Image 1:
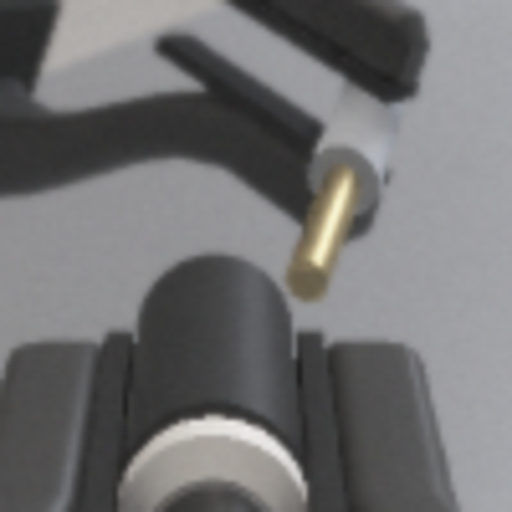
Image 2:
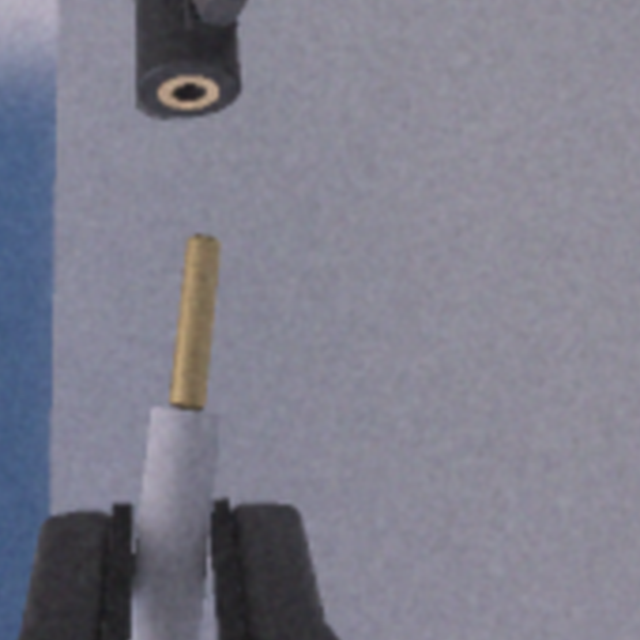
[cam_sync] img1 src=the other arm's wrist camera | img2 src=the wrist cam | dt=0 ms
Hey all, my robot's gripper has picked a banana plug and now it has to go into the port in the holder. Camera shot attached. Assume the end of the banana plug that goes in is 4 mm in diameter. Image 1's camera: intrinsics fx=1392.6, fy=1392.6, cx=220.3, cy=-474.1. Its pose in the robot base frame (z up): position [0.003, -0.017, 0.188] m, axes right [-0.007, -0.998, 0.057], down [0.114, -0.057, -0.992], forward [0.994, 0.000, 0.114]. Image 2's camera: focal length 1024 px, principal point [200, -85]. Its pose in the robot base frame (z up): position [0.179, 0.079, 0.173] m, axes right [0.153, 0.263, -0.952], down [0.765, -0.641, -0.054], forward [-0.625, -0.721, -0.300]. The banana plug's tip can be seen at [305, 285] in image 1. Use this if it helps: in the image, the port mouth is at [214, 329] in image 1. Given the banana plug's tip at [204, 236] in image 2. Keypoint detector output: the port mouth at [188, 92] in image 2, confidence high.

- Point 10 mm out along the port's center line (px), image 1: [215, 262]
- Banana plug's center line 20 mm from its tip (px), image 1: [347, 170]
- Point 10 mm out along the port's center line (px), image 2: [192, 171]
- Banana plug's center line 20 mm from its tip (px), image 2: [184, 431]
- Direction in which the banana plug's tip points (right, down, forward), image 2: [0.11, -0.89, 0.45]
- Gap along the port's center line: 13.7 mm
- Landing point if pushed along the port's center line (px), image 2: [199, 129]
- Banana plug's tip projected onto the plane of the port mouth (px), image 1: [315, 379]
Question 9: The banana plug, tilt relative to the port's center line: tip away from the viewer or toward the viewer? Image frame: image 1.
Away
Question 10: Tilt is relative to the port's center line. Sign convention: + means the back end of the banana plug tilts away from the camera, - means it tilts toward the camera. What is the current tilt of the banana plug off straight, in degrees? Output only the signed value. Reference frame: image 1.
-3
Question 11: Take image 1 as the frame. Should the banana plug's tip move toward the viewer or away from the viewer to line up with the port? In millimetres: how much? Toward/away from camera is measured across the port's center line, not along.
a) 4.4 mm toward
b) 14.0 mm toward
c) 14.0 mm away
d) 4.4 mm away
a
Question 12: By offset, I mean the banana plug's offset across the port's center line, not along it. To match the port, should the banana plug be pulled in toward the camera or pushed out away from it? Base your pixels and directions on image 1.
Pulled in
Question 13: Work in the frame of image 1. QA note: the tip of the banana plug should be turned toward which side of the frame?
Right
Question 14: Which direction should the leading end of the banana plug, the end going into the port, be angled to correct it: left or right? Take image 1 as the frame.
right
